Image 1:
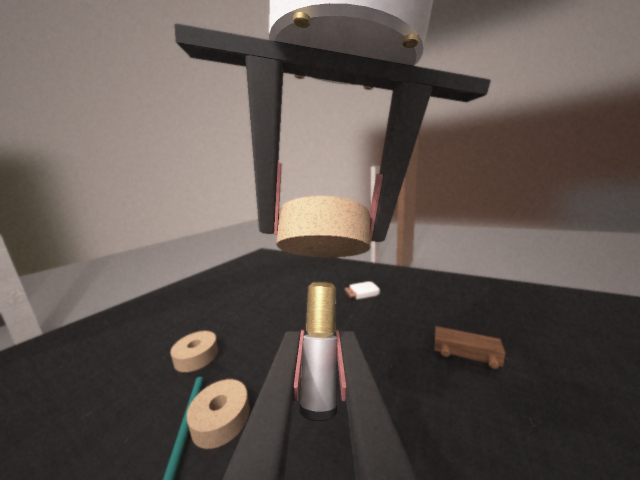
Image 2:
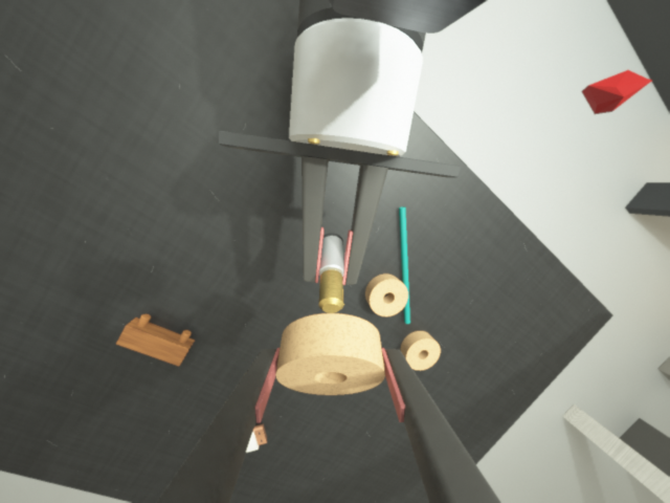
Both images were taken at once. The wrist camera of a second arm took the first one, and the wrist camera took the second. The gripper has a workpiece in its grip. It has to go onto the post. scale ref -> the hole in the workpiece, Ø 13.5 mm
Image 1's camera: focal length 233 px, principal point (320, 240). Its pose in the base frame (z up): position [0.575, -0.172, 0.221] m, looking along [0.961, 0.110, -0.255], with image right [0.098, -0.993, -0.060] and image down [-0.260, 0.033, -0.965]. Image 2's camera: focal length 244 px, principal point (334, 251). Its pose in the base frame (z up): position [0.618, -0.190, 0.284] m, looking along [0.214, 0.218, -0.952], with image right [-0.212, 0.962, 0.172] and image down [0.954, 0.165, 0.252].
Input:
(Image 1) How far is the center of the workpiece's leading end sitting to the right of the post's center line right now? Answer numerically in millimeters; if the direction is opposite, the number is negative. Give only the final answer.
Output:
0.0
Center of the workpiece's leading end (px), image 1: (323, 248)
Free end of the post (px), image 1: (322, 283)
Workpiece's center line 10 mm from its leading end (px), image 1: (323, 228)
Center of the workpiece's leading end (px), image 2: (330, 339)
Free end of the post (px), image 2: (331, 308)
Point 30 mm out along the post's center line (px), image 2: (330, 371)
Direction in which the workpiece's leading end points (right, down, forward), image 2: [0.00, -0.69, 0.72]
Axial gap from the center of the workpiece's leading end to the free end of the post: 16.1 mm
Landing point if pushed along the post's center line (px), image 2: (331, 308)
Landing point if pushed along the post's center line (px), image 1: (322, 283)
